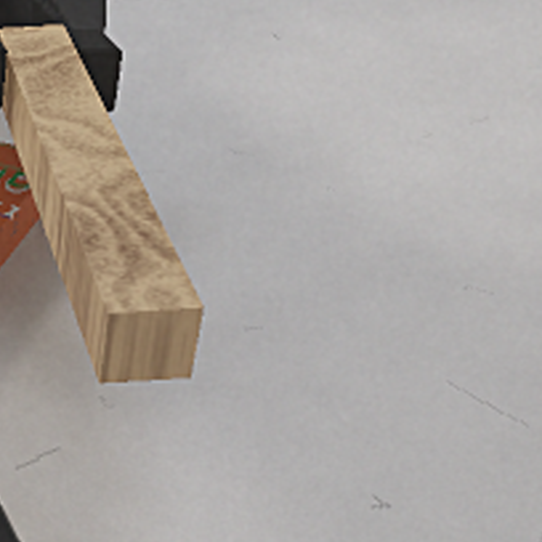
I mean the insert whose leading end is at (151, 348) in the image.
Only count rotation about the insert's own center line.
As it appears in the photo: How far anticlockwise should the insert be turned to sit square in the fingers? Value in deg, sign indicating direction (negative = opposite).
-5
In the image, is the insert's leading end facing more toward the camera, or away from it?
Toward
